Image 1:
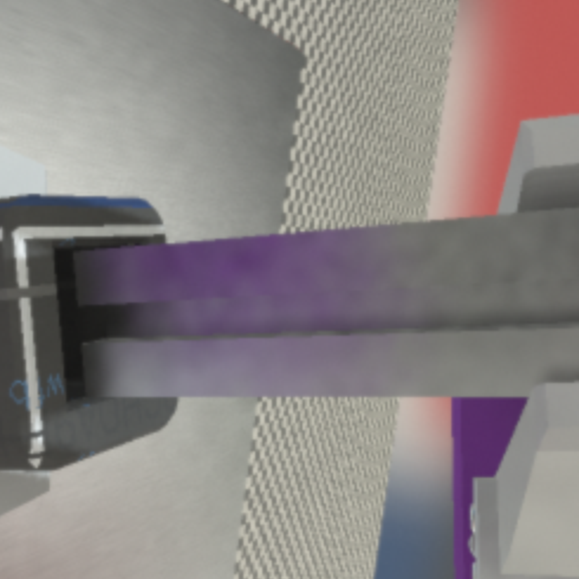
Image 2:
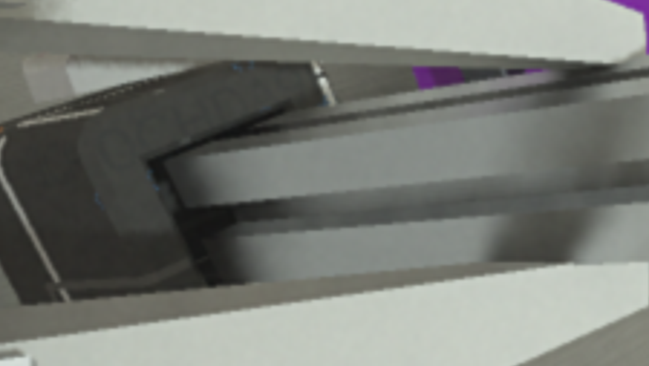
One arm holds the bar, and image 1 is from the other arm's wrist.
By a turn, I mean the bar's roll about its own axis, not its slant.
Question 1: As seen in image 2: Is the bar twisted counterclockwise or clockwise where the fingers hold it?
counterclockwise
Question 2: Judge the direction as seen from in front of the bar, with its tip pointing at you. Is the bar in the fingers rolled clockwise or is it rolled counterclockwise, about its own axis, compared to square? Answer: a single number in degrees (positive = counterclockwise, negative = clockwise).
-22
